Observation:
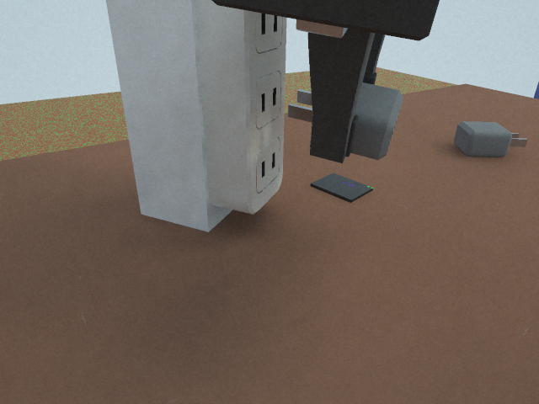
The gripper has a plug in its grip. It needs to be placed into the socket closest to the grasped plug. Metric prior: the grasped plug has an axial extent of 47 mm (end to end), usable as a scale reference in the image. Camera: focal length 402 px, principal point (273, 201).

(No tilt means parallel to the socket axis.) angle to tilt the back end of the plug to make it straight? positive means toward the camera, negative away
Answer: +5°
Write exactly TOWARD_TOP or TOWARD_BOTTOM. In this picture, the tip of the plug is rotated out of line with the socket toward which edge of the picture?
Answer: TOWARD_TOP
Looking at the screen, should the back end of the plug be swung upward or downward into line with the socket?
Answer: upward
